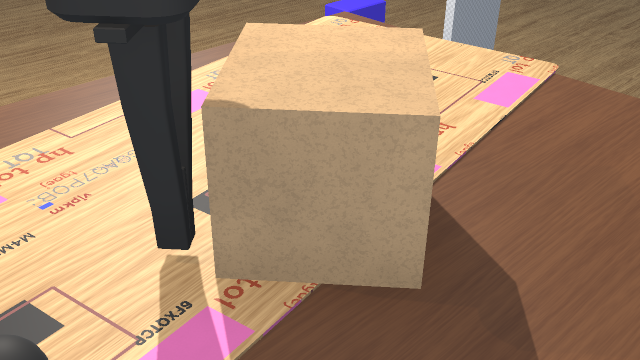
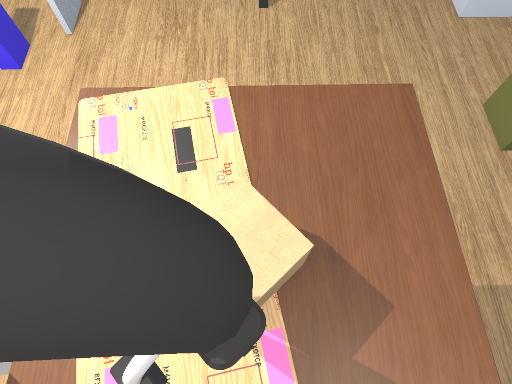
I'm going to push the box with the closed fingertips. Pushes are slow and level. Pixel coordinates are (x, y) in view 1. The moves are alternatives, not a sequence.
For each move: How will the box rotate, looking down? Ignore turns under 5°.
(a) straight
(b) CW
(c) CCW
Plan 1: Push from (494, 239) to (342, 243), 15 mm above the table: b
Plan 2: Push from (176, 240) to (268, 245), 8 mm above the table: c
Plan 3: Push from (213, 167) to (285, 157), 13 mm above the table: b
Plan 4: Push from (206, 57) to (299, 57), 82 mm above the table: b
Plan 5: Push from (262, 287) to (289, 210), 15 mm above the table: b
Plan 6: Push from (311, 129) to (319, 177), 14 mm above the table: a
